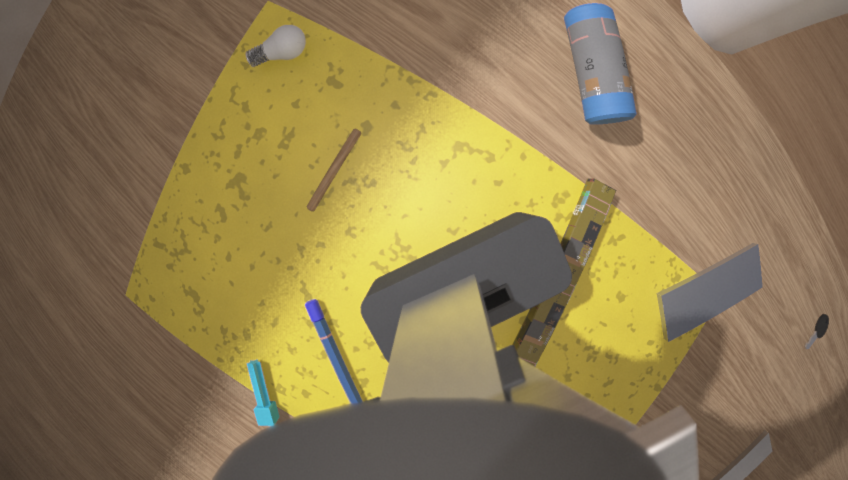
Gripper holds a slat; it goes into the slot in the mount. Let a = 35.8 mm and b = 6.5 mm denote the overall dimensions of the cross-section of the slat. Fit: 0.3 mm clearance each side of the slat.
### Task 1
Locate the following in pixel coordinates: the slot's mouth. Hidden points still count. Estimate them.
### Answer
(474, 310)
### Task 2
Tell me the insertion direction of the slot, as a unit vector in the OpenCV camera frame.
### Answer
[0.00, -0.12, 0.99]
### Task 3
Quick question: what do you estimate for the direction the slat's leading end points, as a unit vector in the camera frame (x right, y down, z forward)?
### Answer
[0.04, -0.23, 0.97]
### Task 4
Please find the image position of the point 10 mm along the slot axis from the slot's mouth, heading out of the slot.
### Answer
(476, 316)
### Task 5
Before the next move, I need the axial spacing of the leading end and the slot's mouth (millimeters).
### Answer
8 mm
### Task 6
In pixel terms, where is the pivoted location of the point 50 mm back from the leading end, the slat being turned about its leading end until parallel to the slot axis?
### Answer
(447, 334)
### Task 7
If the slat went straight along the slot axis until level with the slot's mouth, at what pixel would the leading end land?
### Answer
(440, 291)
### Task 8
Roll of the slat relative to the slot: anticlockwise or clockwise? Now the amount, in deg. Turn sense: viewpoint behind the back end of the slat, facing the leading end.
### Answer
0°
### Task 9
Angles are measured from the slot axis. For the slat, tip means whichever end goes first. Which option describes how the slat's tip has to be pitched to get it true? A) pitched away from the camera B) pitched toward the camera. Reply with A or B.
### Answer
A
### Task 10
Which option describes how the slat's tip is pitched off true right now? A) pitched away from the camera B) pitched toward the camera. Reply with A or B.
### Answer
B
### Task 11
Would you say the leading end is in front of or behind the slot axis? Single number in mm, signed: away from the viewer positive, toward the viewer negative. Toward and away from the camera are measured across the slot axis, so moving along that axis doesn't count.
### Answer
-14
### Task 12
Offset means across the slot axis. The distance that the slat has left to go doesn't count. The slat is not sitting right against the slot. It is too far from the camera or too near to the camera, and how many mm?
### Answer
Too near to the camera, by 14 mm.
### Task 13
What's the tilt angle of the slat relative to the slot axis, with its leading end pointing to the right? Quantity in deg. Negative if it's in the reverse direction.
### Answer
4
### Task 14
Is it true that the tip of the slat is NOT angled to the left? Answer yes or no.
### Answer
yes
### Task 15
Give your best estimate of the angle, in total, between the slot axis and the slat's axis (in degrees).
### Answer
7°
